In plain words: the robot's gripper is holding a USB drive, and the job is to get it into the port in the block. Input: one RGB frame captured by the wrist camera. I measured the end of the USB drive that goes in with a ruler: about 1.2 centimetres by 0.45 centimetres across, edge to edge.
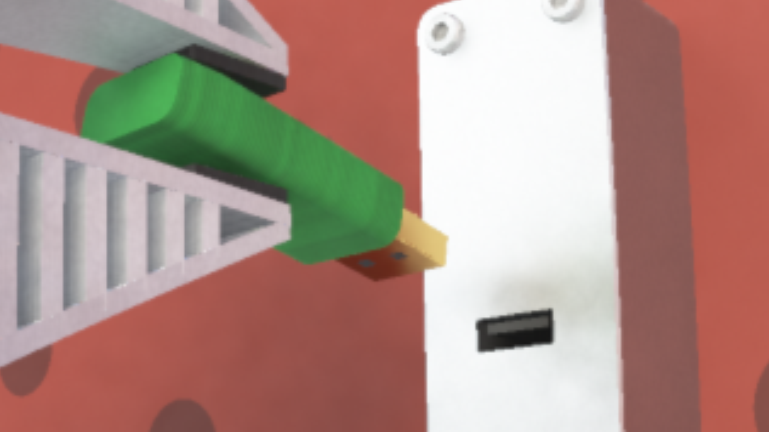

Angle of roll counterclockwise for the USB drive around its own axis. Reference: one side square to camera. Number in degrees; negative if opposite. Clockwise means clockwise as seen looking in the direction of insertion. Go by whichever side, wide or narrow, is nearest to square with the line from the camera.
33
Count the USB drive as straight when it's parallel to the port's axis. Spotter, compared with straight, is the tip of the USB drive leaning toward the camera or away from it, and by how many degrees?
Toward the camera, 5°
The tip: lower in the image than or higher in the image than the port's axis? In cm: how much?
higher, 0.58 cm
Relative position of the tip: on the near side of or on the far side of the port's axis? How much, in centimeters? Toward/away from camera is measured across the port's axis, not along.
far side, 1.15 cm
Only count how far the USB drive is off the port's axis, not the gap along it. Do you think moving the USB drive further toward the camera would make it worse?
No
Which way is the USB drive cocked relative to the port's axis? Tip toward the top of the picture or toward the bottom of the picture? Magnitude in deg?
down, 11°
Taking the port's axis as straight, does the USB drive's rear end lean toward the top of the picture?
yes
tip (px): [411, 259]
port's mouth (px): [514, 331]
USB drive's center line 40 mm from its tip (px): [190, 134]
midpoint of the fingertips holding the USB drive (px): [256, 150]
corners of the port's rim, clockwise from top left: [475, 319], [553, 308], [554, 343], [476, 353]
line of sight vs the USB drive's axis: 45°
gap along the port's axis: 1.04 cm
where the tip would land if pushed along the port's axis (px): [457, 272]
